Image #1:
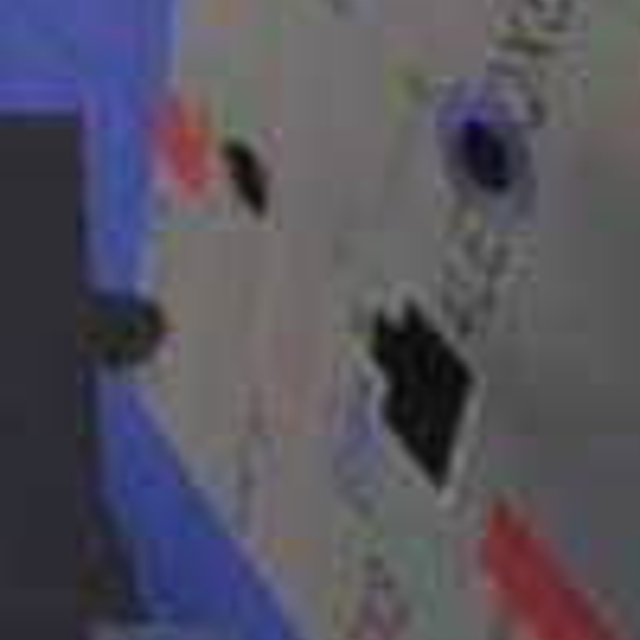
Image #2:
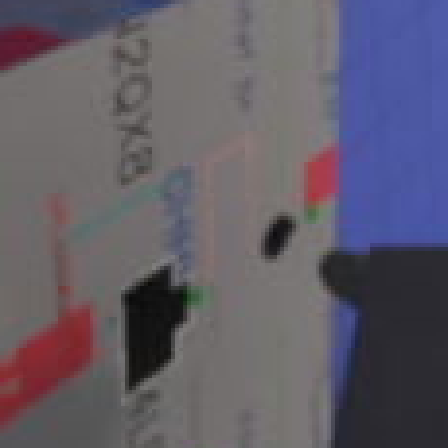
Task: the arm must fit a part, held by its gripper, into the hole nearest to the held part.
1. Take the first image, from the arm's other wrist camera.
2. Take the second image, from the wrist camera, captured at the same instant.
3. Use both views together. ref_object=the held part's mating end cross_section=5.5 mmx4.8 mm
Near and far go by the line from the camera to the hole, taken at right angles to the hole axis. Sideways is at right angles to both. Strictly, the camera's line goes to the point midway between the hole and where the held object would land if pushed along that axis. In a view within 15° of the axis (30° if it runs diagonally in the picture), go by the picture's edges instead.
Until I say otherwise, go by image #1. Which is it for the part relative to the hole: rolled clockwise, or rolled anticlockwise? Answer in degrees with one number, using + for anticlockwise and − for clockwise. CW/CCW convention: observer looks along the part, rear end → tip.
3.0
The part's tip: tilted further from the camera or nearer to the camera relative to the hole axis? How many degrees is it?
Further, 15.0 degrees
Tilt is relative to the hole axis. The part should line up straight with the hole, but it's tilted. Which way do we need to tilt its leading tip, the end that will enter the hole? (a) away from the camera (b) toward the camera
b
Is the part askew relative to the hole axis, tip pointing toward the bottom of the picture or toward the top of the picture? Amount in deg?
Down, 9.3 degrees
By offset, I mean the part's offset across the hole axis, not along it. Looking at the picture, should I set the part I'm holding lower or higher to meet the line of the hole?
higher
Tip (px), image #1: [154, 323]
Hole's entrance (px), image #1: [248, 178]
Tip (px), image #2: [325, 259]
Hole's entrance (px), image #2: [277, 237]
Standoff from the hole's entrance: 10.5 mm
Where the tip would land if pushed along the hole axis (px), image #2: [244, 230]
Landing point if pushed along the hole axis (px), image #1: [285, 271]
